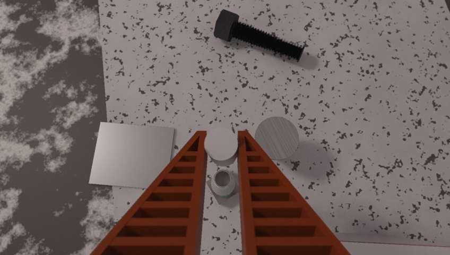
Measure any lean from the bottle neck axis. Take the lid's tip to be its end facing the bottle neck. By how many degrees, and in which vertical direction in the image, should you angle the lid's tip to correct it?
2.0° down

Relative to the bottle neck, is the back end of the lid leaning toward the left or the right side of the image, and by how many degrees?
Toward the left side, 2.1 degrees

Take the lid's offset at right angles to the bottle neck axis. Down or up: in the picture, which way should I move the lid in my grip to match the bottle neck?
down

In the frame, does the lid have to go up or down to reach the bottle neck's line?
It has to go down in the frame.
